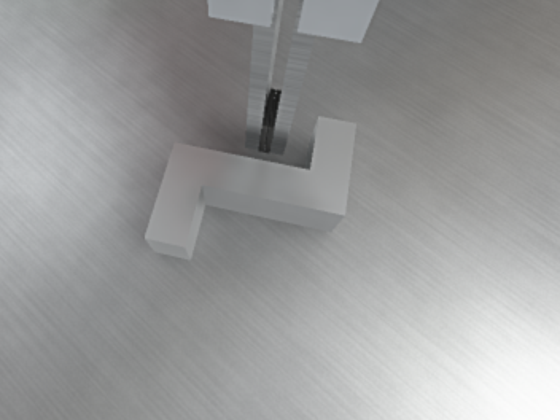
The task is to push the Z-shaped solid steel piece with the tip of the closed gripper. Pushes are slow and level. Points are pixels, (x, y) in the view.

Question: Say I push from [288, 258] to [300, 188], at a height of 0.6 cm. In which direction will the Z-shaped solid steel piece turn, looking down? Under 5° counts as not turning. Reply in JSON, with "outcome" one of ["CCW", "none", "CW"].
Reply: {"outcome": "CCW"}
